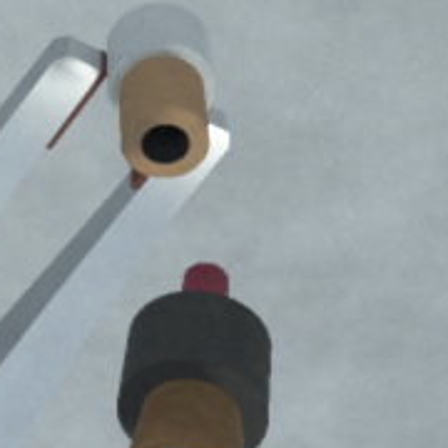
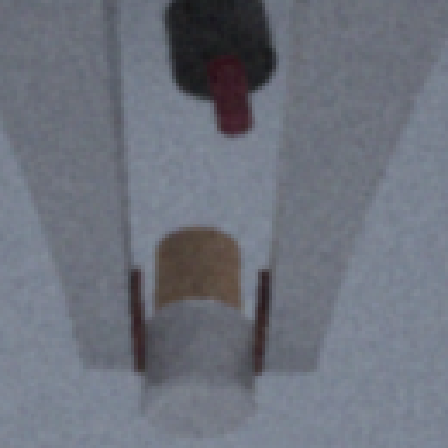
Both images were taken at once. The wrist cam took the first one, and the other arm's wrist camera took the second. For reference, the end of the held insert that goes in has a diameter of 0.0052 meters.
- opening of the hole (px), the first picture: (165, 144)
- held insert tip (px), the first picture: (206, 279)
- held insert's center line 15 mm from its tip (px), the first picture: (196, 369)
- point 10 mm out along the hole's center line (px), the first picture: (169, 192)
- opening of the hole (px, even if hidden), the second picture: (197, 251)
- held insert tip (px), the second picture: (235, 125)
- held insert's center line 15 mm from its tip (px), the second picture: (221, 48)
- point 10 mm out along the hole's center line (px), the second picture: (197, 192)
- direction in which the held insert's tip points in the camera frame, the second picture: [0.12, 0.90, -0.41]
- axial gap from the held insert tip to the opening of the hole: 20.9 mm
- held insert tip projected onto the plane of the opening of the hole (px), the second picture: (239, 244)
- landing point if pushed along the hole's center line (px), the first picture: (195, 171)

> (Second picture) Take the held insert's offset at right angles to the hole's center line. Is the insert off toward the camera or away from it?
toward

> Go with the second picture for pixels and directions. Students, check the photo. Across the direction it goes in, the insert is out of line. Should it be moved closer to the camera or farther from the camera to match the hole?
Farther

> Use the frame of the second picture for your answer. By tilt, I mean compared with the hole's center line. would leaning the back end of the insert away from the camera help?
yes

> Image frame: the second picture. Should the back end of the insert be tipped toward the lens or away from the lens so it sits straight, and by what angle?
Away from the lens, 4°

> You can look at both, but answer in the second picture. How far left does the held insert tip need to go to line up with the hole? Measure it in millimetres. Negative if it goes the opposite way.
5.4

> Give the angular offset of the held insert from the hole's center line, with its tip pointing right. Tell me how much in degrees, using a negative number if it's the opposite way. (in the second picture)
7

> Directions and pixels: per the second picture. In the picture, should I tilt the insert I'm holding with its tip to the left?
Yes

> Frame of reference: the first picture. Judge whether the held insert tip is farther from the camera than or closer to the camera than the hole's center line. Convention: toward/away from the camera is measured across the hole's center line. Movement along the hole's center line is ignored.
farther

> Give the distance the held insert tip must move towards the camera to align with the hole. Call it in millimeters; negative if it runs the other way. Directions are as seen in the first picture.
4.4
